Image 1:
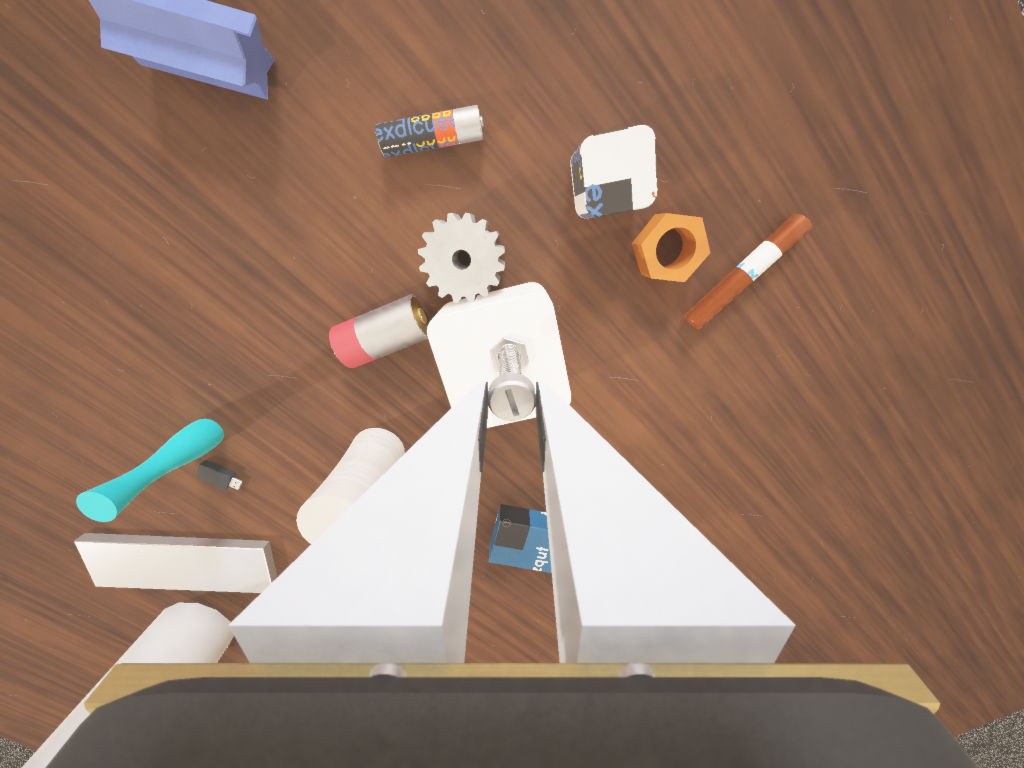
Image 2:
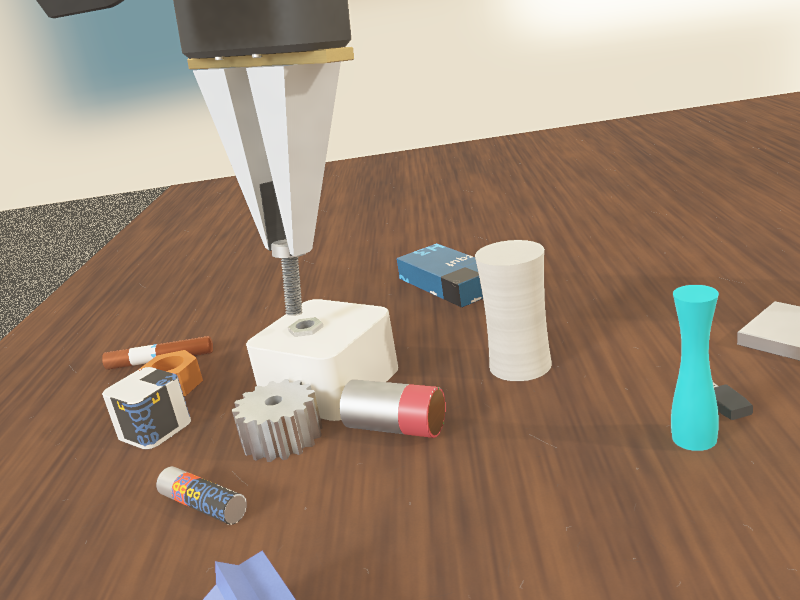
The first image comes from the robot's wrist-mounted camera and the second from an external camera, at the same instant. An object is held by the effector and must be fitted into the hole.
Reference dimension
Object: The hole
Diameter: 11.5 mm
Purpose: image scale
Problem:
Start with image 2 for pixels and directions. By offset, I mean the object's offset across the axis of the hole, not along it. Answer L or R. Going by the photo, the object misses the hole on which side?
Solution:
L
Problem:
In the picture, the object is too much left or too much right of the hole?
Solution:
Too much left
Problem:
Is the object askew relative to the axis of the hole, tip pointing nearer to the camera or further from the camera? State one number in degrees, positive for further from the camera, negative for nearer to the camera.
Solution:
-7
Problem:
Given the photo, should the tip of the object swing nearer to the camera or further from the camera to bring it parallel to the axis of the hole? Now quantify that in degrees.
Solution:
Further, 7 degrees
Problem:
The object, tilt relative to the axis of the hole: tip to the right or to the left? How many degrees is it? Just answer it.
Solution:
Left, 8 degrees
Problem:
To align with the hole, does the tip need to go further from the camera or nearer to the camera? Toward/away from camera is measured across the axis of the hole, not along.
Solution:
Further
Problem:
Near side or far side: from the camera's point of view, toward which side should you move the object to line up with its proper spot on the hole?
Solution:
Far side
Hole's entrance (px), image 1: x=509, y=357
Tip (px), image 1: x=509, y=352
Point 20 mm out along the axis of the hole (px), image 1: x=509, y=371
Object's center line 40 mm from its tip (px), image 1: x=512, y=400
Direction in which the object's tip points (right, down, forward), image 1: [-0.04, -0.53, 0.84]
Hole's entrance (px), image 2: x=305, y=324
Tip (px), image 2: x=294, y=313
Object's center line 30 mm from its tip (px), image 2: x=290, y=262
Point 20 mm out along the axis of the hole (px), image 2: x=298, y=293
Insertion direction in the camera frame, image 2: [0.15, 0.91, 0.39]
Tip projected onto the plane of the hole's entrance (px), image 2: x=297, y=328
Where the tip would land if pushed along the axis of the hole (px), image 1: x=509, y=346
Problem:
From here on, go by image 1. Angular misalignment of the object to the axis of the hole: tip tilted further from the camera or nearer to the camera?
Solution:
Nearer
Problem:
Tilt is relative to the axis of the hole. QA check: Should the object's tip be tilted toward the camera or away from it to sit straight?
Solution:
The tip should be tilted 10° away from the camera.
